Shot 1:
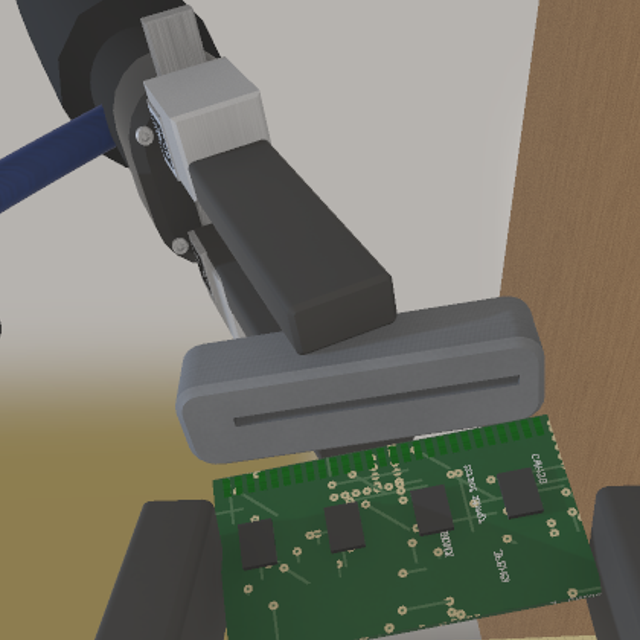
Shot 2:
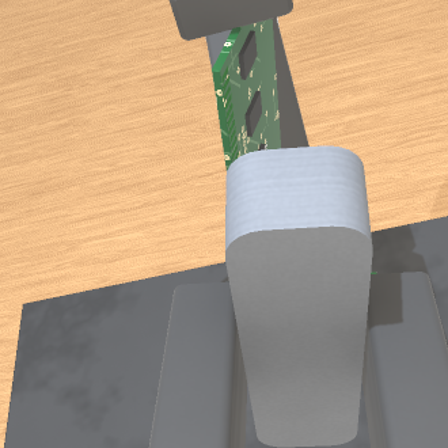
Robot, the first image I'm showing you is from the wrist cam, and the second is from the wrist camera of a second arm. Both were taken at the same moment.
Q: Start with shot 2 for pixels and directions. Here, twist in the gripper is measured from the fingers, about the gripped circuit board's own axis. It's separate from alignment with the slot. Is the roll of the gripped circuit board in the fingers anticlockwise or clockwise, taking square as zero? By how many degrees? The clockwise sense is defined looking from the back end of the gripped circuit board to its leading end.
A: anticlockwise, 3 degrees
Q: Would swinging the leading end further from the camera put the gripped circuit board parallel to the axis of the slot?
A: yes
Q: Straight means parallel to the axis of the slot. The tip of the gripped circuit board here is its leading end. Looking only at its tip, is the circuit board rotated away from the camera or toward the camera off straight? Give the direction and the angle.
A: Toward the camera, 4°
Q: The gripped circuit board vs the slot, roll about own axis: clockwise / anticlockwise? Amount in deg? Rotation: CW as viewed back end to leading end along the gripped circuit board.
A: clockwise, 1 degree
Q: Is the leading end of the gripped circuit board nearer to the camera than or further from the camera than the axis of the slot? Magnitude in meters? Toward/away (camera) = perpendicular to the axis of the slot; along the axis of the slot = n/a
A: further, 0.0015 m
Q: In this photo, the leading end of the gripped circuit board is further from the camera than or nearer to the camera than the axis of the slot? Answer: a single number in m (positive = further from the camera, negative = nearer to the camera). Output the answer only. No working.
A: 0.0015
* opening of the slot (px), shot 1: [374, 401]
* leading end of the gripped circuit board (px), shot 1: [379, 449]
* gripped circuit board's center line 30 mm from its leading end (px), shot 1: [413, 613]
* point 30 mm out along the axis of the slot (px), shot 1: [383, 506]
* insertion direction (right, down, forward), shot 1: [-0.03, -0.71, 0.70]
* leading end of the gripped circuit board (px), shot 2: [231, 187]
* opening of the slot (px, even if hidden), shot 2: [293, 295]
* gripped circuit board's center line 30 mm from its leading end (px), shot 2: [271, 95]
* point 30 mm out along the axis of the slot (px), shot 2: [288, 174]
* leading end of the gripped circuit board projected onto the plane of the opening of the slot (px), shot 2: [231, 301]
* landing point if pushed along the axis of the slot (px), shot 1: [370, 351]
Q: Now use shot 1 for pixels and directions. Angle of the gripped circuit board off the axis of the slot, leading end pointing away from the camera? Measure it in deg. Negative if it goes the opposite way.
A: -16
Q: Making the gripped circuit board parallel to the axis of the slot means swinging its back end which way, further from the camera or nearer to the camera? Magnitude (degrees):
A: nearer, 16 degrees
